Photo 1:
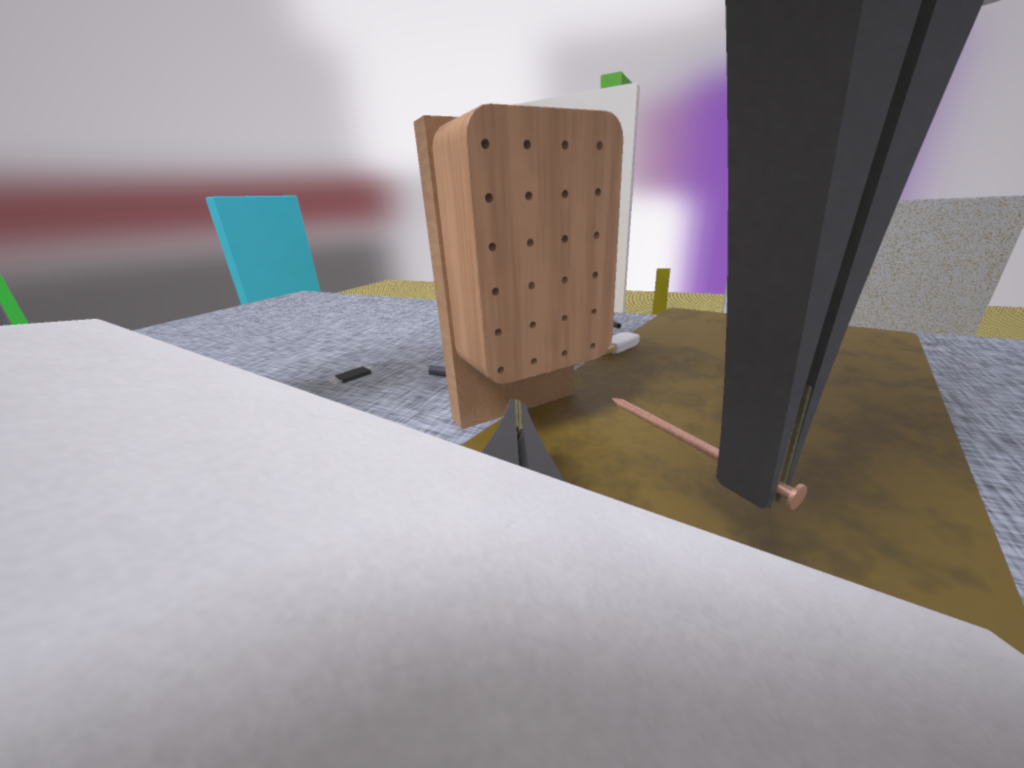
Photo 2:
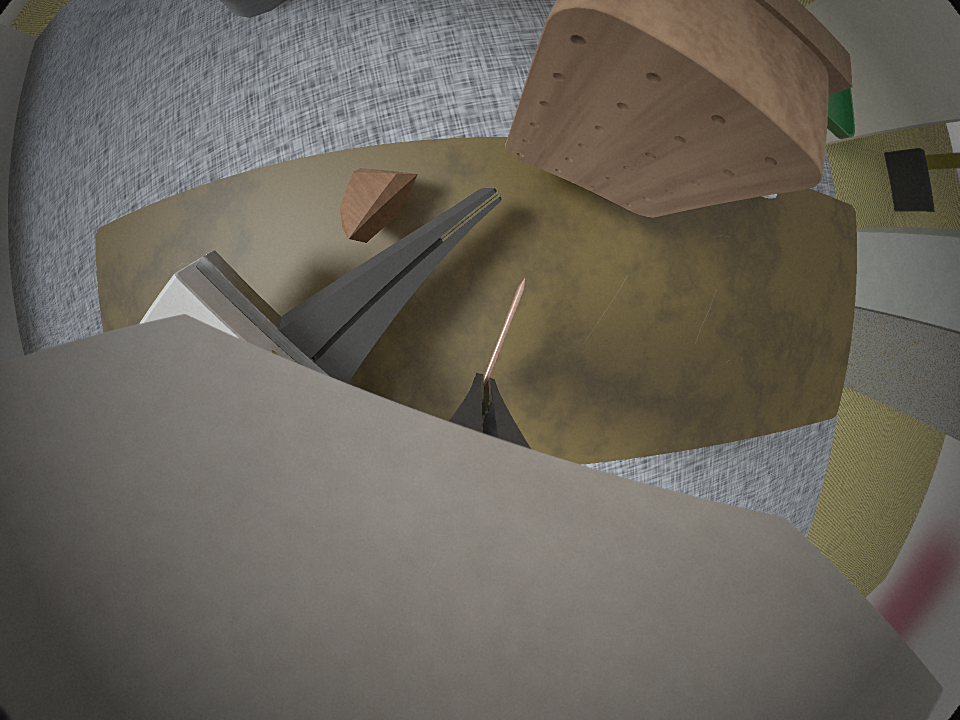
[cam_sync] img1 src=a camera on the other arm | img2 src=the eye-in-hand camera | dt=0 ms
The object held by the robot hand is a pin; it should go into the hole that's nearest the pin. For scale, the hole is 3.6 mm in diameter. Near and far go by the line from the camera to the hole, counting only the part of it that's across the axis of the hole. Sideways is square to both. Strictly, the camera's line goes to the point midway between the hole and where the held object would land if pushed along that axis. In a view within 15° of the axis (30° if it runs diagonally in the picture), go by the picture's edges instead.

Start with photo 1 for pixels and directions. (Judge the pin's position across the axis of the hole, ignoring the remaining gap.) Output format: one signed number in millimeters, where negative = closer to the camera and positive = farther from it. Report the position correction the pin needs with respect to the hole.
-3

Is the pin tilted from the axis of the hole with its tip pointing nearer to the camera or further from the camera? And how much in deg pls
0 degrees
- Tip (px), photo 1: (612, 398)
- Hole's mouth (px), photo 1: (534, 361)
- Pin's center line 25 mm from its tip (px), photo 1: (662, 425)
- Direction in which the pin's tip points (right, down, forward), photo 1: [-0.49, -0.34, 0.80]
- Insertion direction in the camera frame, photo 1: [-0.49, -0.34, 0.80]
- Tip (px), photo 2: (525, 278)
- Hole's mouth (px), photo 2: (558, 170)
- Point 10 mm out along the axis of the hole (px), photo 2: (551, 189)
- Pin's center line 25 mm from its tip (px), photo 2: (504, 329)
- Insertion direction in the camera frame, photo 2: [0.35, -0.91, -0.22]
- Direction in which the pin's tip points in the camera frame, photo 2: [0.35, -0.91, -0.22]
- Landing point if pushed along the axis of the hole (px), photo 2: (565, 173)
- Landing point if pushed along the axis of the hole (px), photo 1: (539, 359)

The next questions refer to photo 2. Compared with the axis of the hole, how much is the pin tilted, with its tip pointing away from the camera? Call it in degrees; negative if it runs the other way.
0
